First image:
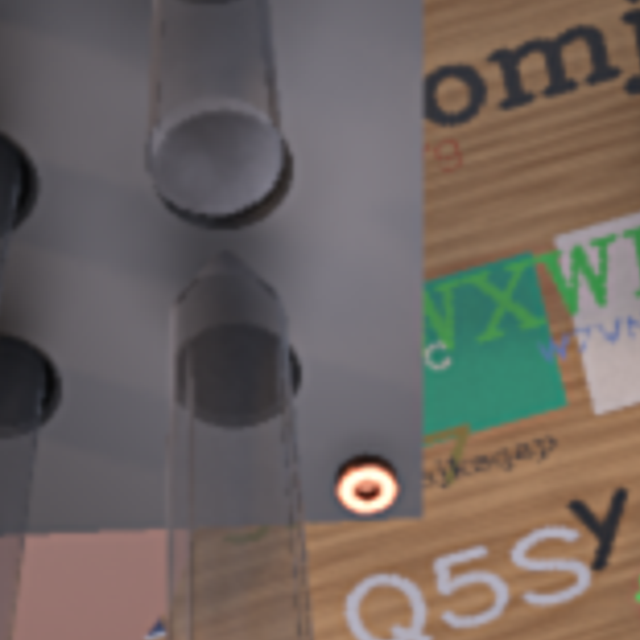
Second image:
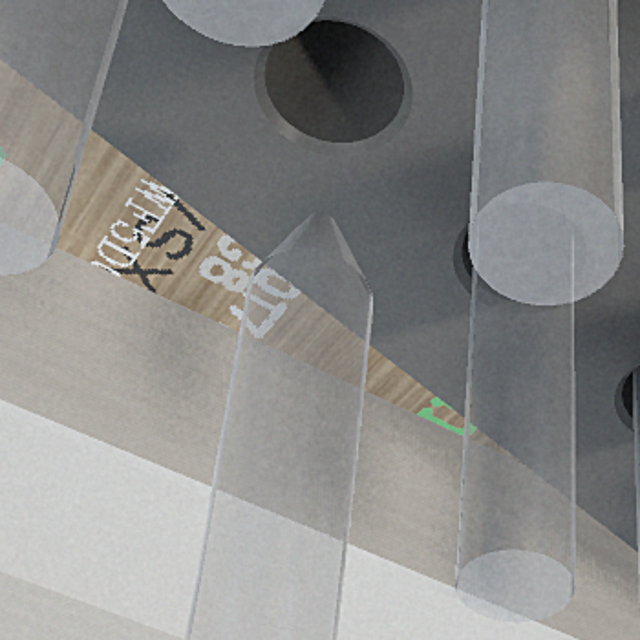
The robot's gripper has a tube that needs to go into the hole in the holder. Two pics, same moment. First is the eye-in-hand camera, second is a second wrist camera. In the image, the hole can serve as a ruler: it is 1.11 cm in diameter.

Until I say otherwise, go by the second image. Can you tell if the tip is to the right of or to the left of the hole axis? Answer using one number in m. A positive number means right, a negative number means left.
+0.001
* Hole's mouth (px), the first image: [222, 170]
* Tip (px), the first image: [225, 262]
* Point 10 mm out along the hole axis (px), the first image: [224, 231]
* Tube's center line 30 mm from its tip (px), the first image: [235, 518]
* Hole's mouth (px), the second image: [333, 89]
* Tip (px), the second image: [321, 224]
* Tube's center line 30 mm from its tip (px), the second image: [275, 541]
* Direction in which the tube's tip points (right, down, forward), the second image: [0.02, -0.82, 0.57]
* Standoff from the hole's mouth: 0.016 m
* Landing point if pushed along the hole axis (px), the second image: [339, 95]
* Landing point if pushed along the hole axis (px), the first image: [222, 164]
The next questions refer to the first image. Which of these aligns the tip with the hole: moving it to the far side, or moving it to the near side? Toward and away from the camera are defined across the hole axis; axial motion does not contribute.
Far side
